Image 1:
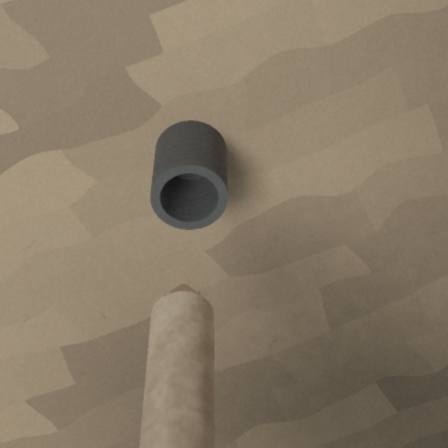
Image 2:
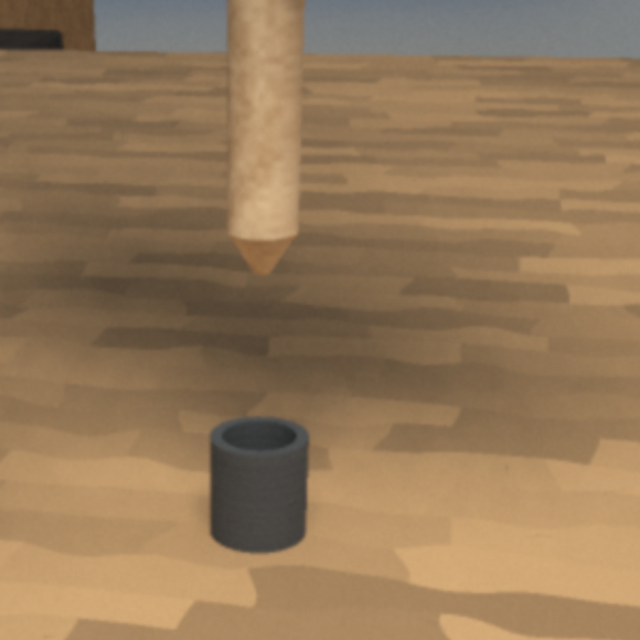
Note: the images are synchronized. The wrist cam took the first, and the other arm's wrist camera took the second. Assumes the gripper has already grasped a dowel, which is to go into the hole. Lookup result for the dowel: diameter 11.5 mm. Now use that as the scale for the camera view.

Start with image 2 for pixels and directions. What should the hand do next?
It's lined up and straight, so push it straight in.
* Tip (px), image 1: [183, 289]
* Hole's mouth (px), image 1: [189, 198]
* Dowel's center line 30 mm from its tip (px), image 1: [178, 423]
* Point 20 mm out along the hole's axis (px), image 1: [186, 258]
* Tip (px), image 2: [261, 272]
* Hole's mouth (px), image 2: [259, 435]
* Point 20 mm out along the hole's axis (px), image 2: [260, 325]
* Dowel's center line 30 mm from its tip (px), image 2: [264, 80]
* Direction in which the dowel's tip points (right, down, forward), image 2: [0.02, 0.87, 0.49]
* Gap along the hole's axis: 0.029 m
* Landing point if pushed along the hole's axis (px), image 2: [259, 436]
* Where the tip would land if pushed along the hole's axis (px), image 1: [187, 196]
